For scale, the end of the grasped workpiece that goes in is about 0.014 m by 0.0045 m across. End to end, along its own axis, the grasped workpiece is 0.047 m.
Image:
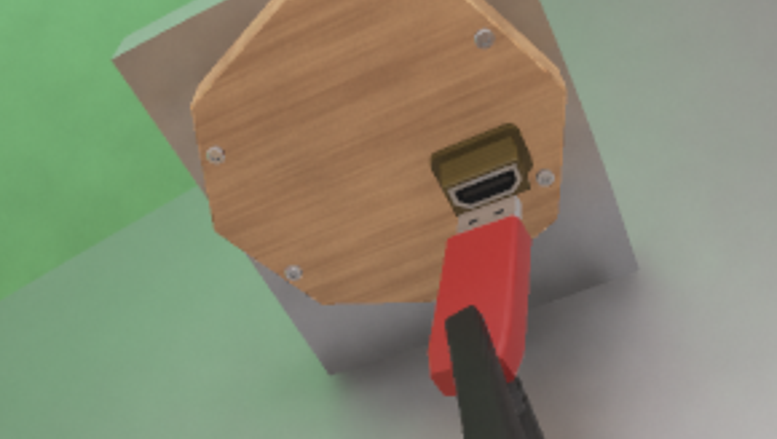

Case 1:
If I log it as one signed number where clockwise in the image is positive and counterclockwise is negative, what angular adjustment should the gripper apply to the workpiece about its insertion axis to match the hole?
6°

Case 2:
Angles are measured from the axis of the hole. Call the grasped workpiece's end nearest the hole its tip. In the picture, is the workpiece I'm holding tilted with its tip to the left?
No

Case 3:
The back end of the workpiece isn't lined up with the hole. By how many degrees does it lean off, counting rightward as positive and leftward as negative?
-10°

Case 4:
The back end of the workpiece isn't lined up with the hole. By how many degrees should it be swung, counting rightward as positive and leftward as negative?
+10°

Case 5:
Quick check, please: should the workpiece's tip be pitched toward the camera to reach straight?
No
